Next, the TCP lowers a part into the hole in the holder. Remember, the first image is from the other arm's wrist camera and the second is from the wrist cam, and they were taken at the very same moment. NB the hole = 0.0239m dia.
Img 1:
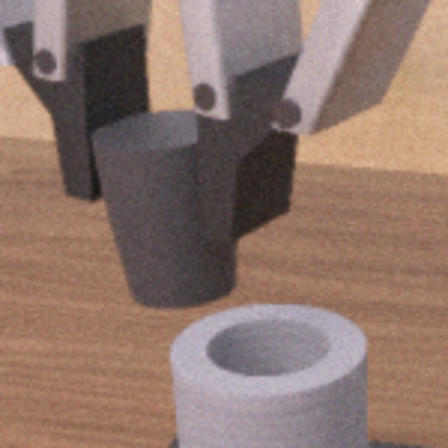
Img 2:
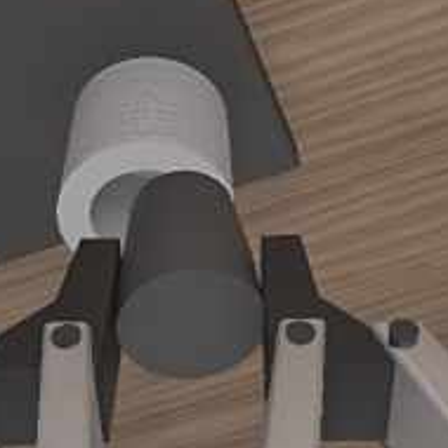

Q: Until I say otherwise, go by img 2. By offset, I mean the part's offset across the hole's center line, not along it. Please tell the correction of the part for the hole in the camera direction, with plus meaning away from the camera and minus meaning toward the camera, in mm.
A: +14.0 mm

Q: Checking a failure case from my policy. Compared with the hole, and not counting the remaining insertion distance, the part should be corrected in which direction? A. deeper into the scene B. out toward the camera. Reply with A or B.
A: A

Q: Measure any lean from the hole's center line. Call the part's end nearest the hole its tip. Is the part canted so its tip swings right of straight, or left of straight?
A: Left

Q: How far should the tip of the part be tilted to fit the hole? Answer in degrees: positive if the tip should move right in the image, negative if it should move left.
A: +3°

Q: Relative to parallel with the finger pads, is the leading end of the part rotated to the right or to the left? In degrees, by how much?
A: 6° left
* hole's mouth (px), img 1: (268, 346)
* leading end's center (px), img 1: (184, 287)
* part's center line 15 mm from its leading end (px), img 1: (173, 208)
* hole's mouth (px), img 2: (146, 215)
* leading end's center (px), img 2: (182, 211)
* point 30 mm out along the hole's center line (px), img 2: (141, 319)
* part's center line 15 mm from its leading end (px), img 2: (187, 265)
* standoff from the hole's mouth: 16.1 mm
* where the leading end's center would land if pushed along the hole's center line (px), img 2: (181, 162)
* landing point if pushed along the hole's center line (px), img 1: (190, 365)
